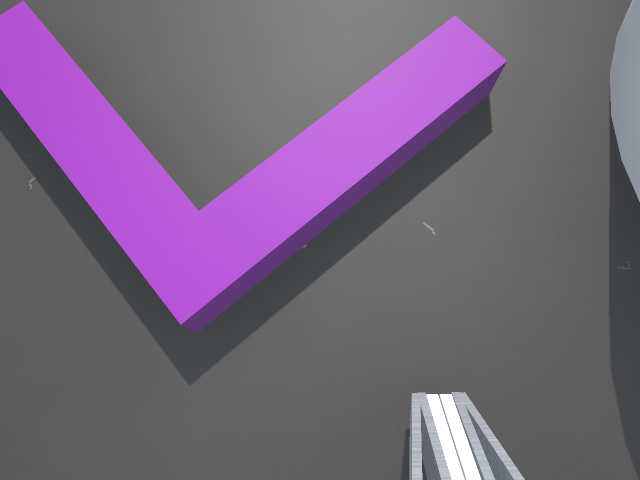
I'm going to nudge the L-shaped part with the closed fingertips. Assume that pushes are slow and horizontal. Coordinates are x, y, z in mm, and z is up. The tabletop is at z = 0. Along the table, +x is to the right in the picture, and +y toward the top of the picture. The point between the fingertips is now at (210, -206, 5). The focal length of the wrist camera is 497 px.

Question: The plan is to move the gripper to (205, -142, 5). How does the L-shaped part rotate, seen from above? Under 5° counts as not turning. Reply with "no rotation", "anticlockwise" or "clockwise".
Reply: anticlockwise

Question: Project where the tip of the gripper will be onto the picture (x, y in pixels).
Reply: (397, 109)

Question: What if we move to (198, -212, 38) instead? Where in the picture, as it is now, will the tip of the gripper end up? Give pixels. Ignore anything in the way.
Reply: (395, 472)

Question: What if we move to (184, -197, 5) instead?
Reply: (298, 360)
